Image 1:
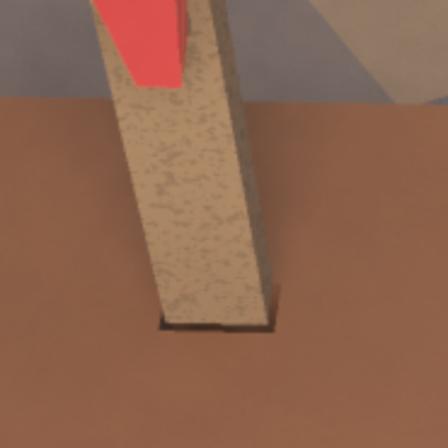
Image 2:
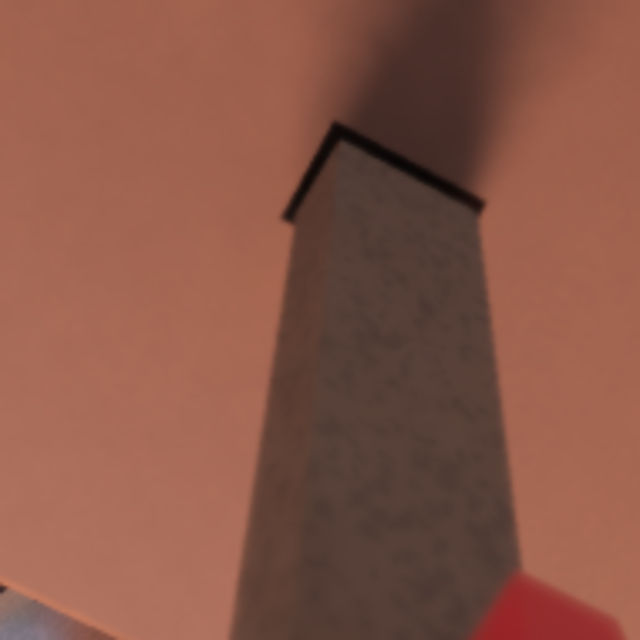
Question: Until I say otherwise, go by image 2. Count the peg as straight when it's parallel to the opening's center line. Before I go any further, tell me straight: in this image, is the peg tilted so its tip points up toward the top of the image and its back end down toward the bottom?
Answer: Yes
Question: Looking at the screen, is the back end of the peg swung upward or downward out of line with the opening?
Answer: downward
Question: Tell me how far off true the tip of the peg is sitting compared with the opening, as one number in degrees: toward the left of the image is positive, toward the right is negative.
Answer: -7.5°
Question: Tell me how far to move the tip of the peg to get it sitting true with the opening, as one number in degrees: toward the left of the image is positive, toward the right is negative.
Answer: 7.5°
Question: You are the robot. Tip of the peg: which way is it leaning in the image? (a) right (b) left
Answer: a
